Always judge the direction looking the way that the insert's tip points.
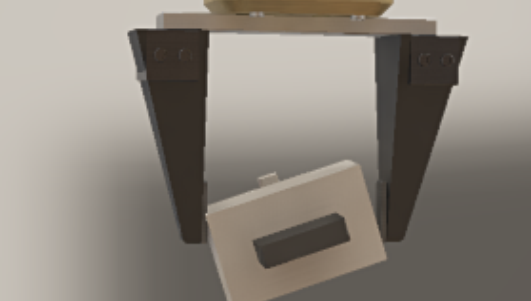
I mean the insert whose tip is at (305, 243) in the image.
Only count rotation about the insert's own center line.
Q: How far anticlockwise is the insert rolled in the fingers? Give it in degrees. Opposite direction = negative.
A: -18.0
